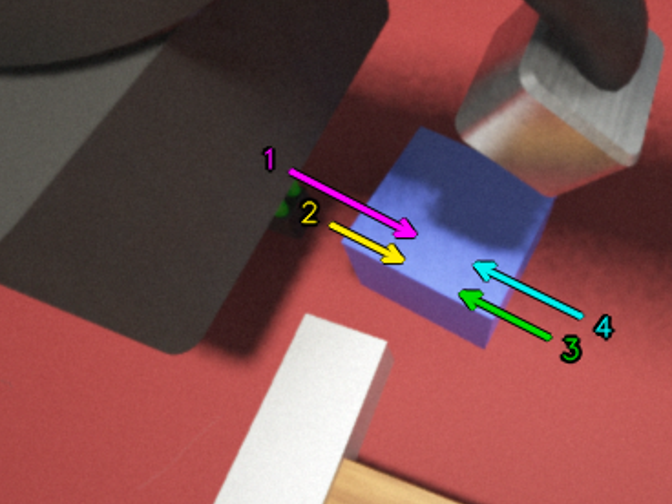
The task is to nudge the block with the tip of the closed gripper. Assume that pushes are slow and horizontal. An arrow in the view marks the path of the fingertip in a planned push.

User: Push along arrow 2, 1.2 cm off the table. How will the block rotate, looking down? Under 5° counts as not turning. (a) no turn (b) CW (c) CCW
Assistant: c
